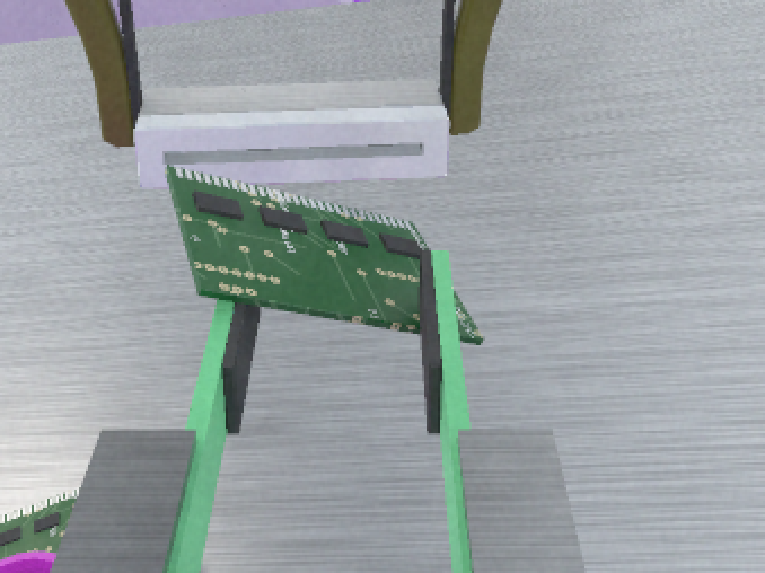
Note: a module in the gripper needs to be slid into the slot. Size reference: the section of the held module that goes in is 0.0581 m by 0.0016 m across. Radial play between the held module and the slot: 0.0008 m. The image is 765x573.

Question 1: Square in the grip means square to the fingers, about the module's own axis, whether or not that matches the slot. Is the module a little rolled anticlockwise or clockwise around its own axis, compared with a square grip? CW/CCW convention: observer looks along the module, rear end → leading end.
Clockwise

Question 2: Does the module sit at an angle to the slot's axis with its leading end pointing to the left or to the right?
Left

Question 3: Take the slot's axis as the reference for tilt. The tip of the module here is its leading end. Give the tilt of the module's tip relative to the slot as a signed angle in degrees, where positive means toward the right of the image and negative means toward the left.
-13°

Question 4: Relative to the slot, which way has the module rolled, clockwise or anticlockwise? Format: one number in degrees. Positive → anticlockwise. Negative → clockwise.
-25

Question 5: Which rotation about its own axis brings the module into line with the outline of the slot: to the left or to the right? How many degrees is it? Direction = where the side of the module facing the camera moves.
Left, 25°

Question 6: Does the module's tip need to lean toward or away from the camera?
It needs to lean away from the camera.

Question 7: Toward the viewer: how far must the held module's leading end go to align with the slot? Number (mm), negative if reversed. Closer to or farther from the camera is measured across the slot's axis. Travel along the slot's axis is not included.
-0.5

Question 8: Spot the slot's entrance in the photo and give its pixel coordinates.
(294, 154)

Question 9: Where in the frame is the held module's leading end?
(295, 198)

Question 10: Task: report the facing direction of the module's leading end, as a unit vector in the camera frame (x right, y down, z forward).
[-0.31, -0.45, 0.84]

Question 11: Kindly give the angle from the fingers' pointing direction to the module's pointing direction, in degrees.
19°

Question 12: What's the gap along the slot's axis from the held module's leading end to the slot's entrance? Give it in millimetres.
21.3 mm

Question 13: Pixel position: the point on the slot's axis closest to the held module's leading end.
(295, 200)

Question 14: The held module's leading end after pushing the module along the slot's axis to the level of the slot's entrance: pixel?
(294, 152)
